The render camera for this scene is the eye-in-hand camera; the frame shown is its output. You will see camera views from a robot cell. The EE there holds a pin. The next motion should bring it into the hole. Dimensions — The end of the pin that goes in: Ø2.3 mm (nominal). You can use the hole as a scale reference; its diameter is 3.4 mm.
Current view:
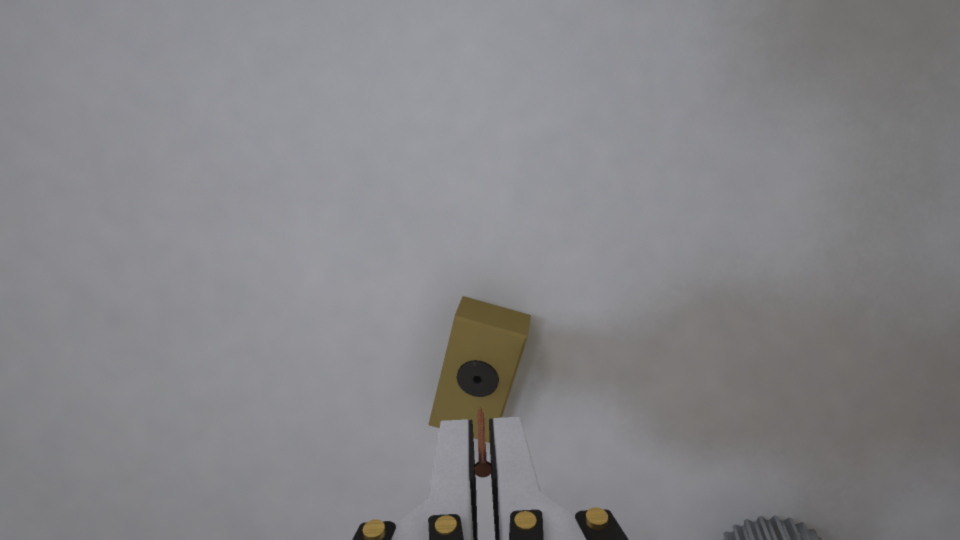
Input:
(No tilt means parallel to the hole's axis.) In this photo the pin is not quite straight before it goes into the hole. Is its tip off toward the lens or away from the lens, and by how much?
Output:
Away from the lens, 5°
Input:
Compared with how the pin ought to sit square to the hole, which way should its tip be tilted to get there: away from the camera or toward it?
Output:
Toward it
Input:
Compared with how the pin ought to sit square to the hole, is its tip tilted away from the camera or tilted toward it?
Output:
Away from the camera
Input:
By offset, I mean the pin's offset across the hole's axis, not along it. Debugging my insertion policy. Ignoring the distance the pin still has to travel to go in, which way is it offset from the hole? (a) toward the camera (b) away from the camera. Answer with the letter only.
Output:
a
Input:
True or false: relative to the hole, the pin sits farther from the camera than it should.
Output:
False
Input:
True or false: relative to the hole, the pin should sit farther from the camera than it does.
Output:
True
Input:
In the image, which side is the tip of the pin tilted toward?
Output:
Left
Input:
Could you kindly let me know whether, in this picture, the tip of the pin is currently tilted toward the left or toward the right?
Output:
The tip is tilted toward the left.
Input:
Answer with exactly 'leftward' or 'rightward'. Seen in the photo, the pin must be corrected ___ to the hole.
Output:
leftward
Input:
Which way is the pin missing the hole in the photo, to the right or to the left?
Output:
It's missing it to the right.
